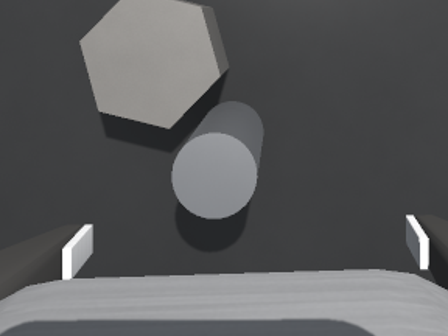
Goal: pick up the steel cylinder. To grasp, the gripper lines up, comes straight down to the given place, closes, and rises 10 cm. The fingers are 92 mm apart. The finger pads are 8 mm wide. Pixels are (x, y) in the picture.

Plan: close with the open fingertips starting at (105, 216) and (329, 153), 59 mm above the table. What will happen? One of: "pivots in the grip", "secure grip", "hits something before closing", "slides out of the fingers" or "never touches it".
secure grip
